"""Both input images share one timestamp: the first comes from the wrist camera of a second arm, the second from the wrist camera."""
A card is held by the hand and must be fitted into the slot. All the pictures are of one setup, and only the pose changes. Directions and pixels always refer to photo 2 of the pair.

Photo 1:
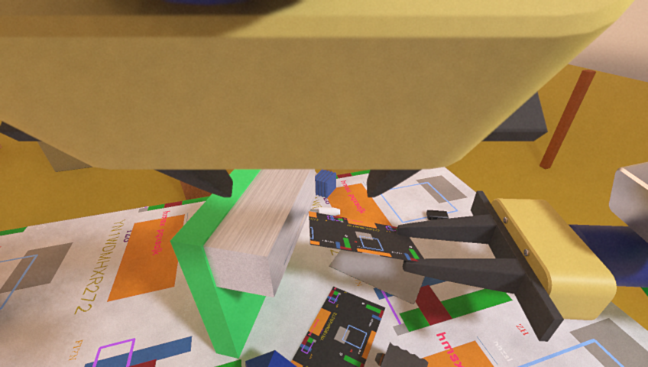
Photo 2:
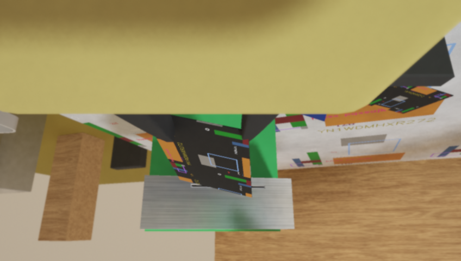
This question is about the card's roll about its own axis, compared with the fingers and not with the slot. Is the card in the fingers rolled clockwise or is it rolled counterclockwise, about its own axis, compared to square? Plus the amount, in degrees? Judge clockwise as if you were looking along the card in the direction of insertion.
clockwise, 16°
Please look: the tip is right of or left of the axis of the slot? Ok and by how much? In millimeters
left, 10.7 mm
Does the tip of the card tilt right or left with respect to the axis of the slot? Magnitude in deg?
right, 12°
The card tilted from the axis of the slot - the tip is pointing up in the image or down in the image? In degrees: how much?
down, 14°
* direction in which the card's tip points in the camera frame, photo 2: [0.08, 0.53, 0.84]

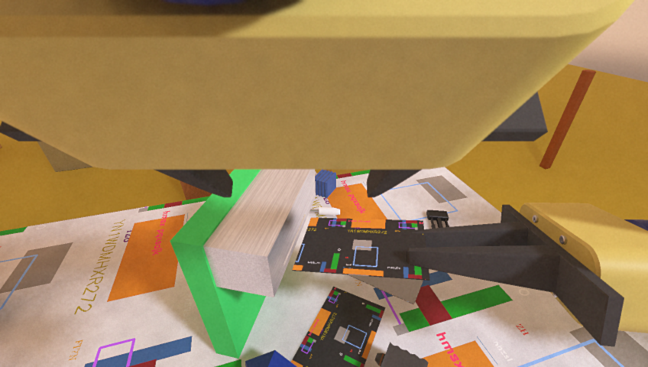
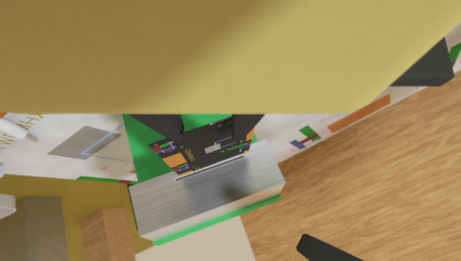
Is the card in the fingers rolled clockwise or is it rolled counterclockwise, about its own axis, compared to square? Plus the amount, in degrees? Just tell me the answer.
counterclockwise, 20°
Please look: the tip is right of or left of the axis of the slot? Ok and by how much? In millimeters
right, 4.1 mm
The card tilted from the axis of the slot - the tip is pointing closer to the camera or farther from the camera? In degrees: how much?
farther, 7°
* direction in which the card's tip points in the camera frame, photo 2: [0.00, 0.31, 0.95]

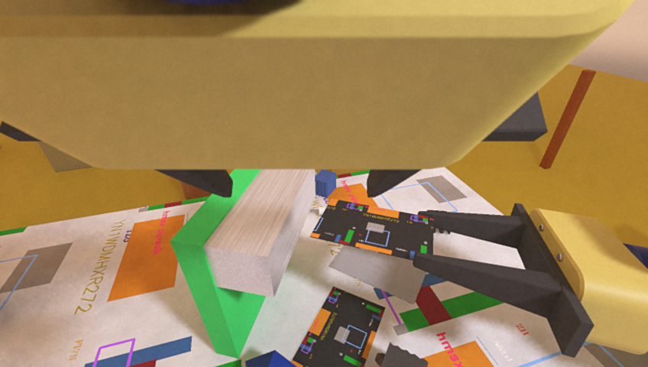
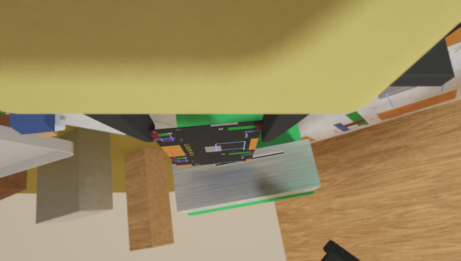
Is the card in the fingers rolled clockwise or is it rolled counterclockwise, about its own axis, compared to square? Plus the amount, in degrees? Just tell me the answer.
counterclockwise, 5°
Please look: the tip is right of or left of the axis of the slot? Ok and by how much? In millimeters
left, 24.7 mm
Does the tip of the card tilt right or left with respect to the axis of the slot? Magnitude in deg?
left, 6°
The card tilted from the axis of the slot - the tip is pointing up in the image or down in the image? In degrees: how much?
down, 1°
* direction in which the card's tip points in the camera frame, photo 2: [0.00, 0.31, 0.95]

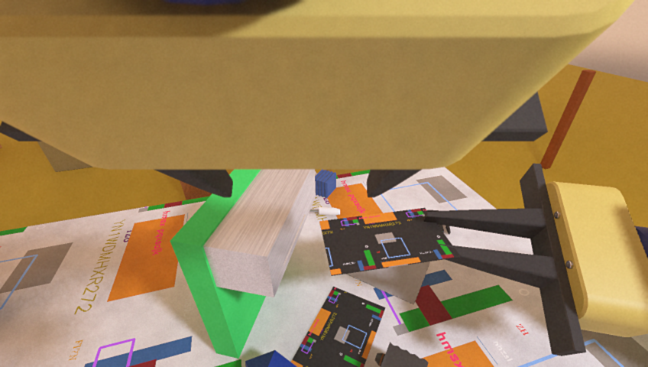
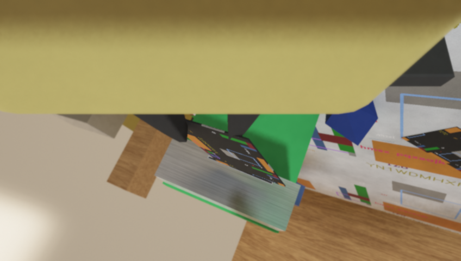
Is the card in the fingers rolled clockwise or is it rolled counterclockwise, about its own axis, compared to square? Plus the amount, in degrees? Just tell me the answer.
clockwise, 25°
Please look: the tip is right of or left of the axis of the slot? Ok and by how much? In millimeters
right, 6.5 mm
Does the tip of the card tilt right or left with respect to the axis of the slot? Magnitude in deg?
right, 20°
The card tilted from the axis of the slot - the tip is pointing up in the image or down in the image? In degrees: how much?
down, 6°
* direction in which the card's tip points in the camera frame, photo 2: [0.34, 0.39, 0.85]
